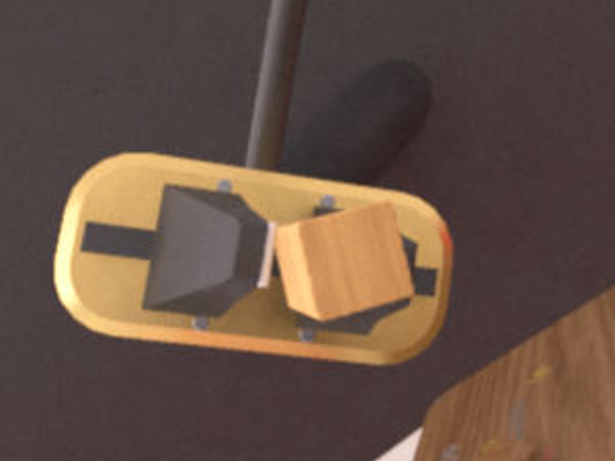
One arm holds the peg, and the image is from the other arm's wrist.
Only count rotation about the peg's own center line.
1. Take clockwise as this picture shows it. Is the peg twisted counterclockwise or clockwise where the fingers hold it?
Counterclockwise
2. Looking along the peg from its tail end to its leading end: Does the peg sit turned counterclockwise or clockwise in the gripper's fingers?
Clockwise
